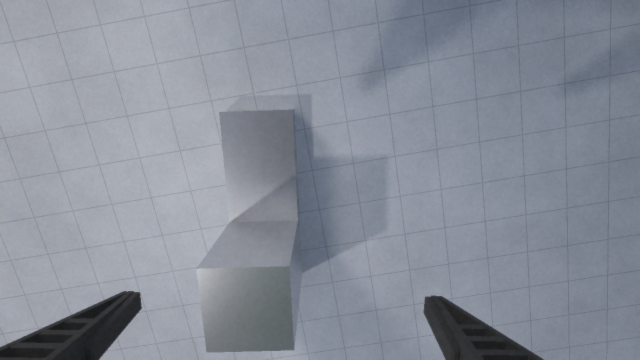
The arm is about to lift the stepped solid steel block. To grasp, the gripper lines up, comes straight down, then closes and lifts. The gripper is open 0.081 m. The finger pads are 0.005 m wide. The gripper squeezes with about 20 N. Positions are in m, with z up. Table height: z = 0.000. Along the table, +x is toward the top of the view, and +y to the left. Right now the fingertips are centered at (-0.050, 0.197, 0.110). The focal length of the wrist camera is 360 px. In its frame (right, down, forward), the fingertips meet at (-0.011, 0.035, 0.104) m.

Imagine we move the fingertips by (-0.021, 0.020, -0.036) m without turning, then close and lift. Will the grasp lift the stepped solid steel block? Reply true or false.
false

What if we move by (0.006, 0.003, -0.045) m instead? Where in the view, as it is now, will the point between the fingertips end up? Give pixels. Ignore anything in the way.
(285, 227)

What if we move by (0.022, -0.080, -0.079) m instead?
(461, 171)

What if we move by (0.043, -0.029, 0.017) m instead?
(404, 165)

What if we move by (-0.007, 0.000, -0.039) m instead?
(293, 262)

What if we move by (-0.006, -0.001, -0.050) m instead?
(297, 248)

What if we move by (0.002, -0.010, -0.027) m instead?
(317, 255)

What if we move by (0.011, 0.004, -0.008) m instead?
(270, 254)
